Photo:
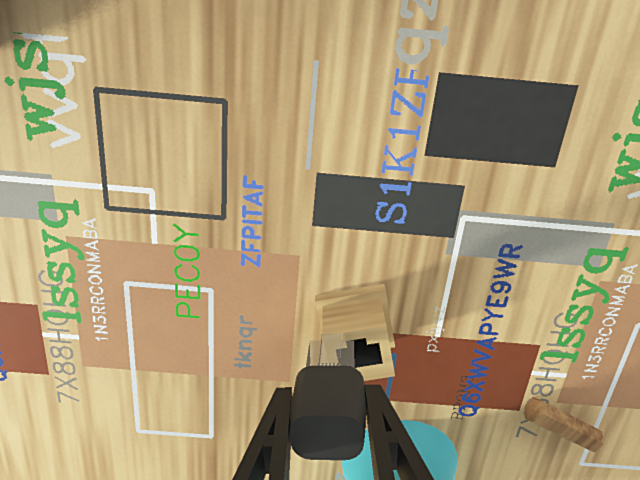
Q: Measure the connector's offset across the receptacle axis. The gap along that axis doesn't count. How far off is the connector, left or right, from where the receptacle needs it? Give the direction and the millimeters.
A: 7 mm left
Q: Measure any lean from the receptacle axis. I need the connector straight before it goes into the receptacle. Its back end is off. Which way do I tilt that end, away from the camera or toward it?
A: Away from the camera.
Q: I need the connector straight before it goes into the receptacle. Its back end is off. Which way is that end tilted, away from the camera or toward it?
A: Toward the camera.
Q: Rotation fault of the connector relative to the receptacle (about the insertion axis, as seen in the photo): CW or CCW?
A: CW
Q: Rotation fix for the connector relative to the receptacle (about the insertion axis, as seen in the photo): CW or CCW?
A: CCW
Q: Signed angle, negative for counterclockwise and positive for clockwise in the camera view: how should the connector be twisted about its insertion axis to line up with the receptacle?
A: -9°
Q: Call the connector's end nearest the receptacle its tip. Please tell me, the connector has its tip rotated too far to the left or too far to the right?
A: Too far to the right.
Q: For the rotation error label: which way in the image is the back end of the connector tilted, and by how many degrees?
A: Left, 2°
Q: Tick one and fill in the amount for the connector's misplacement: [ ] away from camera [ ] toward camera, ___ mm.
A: Toward camera, 5 mm
